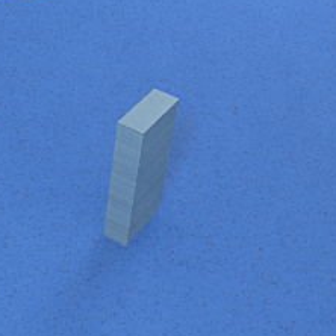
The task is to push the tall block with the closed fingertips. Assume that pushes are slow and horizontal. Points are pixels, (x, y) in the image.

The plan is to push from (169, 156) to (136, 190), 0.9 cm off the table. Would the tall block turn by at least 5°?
Yes.
